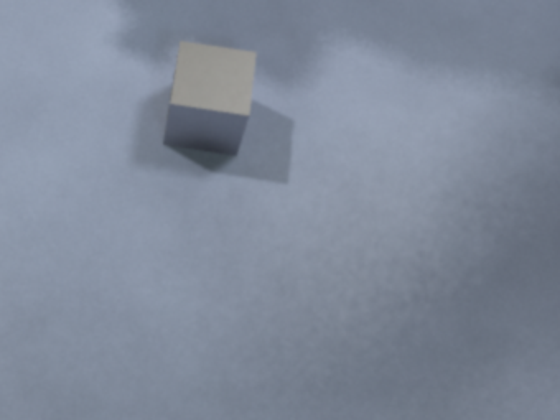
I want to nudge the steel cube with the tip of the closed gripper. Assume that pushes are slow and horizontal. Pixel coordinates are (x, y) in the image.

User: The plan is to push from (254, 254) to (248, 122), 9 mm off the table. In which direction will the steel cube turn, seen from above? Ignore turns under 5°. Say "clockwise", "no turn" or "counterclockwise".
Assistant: counterclockwise
